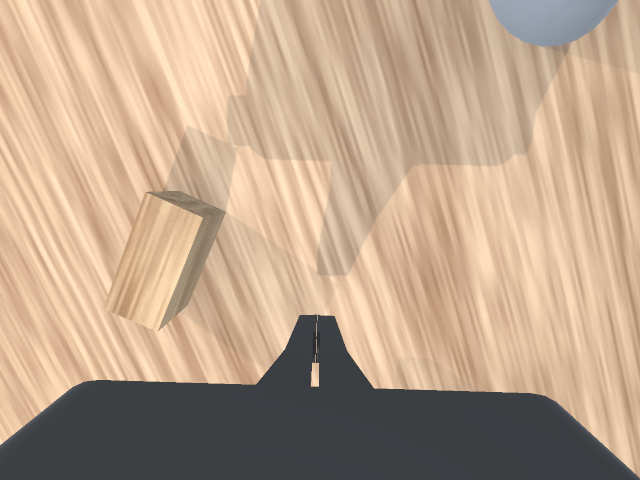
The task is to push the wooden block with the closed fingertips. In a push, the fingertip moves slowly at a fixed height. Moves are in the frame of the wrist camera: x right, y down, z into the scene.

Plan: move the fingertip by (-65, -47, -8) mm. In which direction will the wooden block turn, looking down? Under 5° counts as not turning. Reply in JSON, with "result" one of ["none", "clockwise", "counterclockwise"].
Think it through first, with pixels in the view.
The push goes from (316, 328) to (170, 227).
In the view, it goes mostly left.
The center of mass is at (169, 256). Projected to the push's height, it's at (158, 261).
The push's line passes above the center of mass.
Pushing left, above the center of mass, turns it counterclockwise.
Answer: {"result": "counterclockwise"}
